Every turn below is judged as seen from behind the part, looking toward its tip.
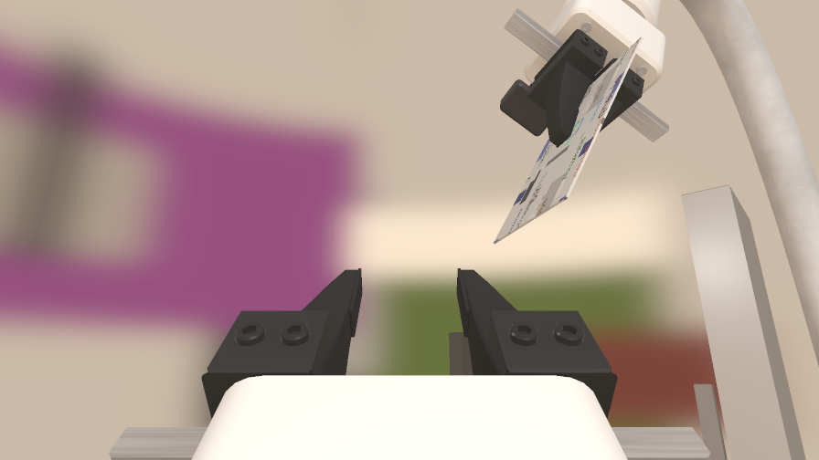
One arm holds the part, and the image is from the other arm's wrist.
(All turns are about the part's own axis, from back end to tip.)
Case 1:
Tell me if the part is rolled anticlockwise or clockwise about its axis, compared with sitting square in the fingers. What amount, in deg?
3 deg clockwise
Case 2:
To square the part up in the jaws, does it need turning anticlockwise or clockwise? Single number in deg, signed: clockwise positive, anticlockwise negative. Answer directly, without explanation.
-3
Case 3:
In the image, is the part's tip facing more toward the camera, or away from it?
toward
